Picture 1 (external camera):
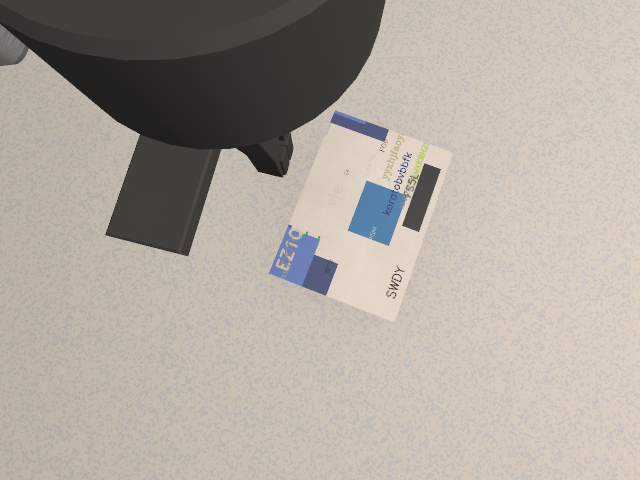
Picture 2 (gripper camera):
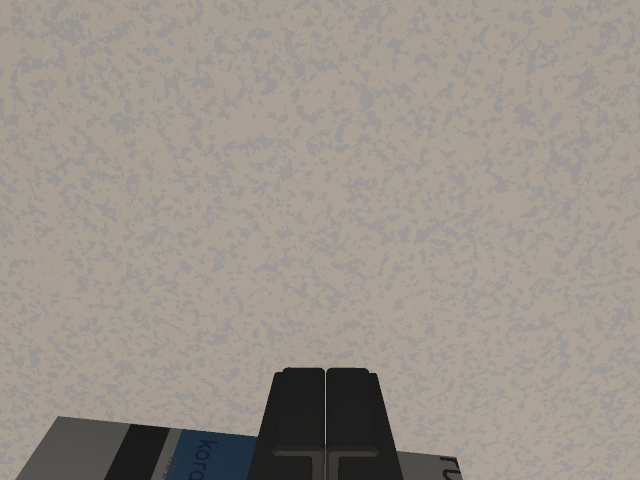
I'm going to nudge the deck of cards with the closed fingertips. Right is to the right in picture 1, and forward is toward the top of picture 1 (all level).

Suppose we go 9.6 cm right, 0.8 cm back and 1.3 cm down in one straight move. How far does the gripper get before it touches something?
About 1.3 cm
